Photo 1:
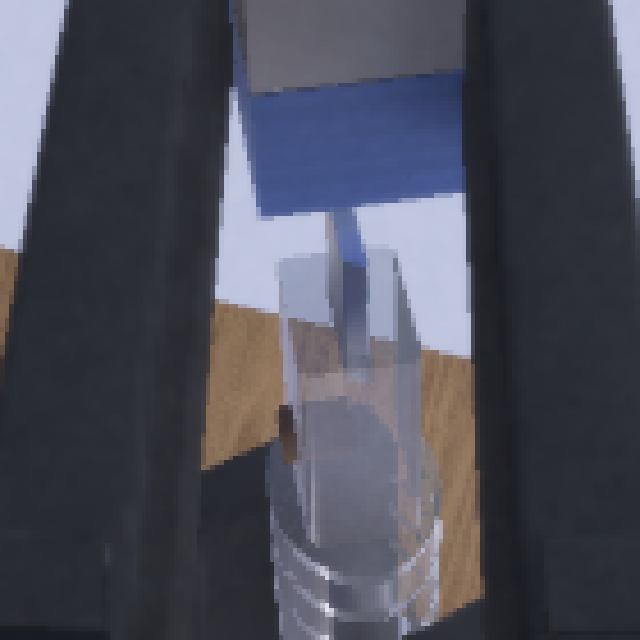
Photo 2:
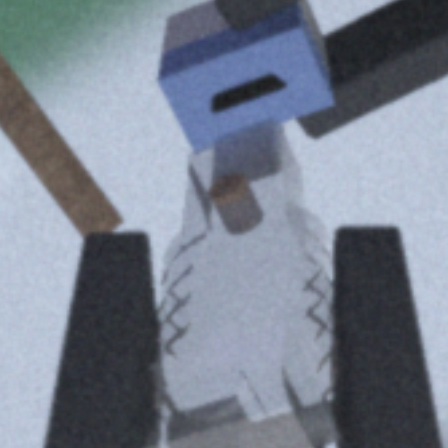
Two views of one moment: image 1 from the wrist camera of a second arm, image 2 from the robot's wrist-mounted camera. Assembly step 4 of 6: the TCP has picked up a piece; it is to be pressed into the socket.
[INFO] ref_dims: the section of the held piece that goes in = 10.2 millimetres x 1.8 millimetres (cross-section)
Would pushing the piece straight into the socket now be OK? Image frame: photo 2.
Yes. It's lined up and straight, so push it straight in.
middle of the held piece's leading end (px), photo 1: [344, 221]
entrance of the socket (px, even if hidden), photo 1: [335, 100]
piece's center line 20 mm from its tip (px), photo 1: [350, 410]
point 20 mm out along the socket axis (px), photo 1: [343, 313]
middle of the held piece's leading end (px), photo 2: [246, 132]
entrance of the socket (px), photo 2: [246, 92]
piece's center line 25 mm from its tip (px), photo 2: [245, 237]
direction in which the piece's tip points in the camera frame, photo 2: [-0.02, -0.65, 0.76]
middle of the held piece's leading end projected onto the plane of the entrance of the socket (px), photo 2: [246, 95]
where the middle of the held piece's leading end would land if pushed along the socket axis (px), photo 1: [340, 98]
